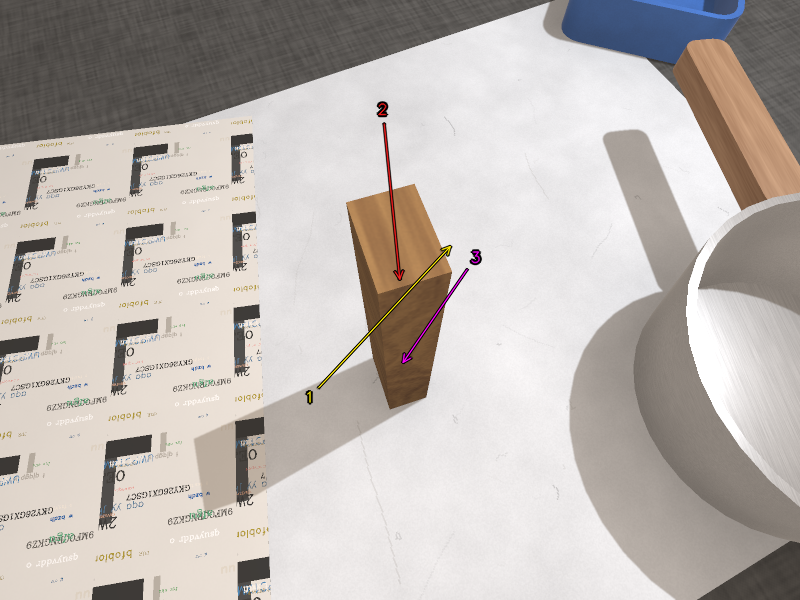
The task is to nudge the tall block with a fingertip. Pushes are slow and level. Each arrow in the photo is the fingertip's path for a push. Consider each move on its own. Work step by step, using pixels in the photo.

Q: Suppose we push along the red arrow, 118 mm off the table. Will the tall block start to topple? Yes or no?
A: Center of mass: (398, 329)
Path: (384, 123) to (399, 279)
The push is 118 mm up, and the edge of the base is 14 mm past the center of mass.
Tipping takes table friction over about 0.1, and most tables have more.
Answer: Yes

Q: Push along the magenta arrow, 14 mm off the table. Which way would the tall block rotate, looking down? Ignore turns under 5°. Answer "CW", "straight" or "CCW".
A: Center of mass: (398, 329)
Path: (467, 269) to (403, 362)
The line of the push goes through the center of mass.
The fingertip meets that side 38° from head-on, so it slides along it, and the force ends up right of the center of mass.
That turns it counterclockwise.
Answer: CCW
